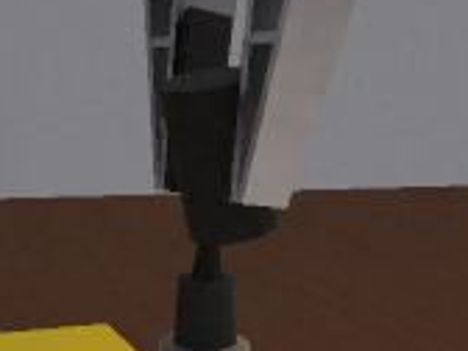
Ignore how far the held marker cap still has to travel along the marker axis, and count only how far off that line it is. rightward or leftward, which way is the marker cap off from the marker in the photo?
rightward

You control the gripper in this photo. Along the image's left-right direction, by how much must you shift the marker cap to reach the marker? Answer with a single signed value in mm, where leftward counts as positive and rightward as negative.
+5 mm

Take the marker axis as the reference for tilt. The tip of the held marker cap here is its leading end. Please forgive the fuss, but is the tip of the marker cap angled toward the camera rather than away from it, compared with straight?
No

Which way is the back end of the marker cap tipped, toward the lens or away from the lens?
Toward the lens

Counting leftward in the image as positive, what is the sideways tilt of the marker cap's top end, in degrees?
12.4°
